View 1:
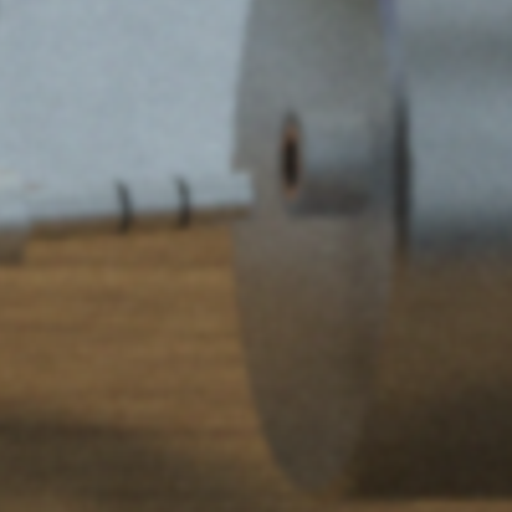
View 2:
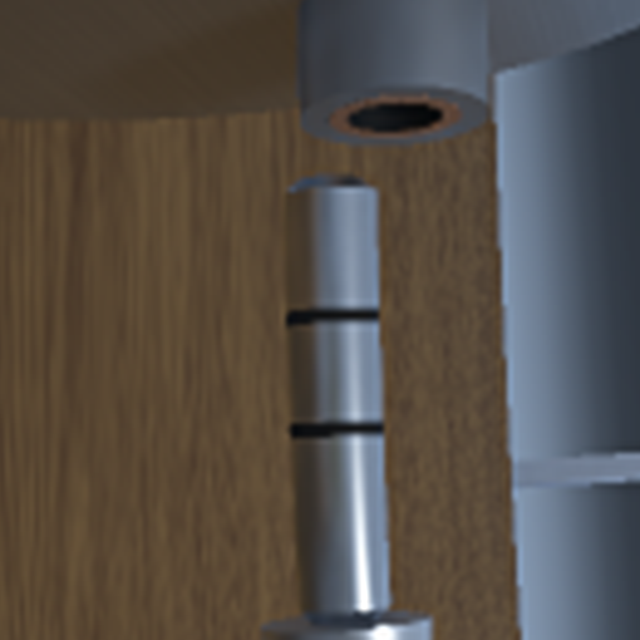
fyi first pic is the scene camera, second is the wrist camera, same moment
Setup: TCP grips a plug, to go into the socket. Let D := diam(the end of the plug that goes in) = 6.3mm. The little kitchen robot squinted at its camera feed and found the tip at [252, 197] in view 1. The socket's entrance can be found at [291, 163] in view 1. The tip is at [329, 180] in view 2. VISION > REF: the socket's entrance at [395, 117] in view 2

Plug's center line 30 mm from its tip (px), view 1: [14, 216]
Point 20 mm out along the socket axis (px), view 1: [128, 165]
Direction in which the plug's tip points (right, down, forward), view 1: [0.98, -0.09, 0.16]
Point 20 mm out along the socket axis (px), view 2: [406, 404]
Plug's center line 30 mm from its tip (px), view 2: [345, 621]
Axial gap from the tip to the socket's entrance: 4.3 mm
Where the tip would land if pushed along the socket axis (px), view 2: [328, 121]
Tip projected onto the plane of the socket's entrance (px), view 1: [286, 197]
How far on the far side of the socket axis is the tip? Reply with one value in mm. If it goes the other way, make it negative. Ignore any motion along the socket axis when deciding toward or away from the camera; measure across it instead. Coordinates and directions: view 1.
2.0
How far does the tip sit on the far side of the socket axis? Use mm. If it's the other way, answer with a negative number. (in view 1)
2.0
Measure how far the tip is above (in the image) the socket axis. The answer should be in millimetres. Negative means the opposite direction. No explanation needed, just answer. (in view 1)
-4.1
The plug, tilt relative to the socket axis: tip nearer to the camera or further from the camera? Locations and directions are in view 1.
Further
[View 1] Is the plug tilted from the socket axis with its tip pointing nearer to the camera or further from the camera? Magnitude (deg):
Further, 5°
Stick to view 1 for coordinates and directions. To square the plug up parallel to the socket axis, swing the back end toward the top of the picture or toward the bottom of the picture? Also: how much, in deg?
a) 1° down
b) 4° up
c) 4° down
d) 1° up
b
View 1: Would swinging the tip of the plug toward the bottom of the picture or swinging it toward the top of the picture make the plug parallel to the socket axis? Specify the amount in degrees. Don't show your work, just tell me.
Down, 4°
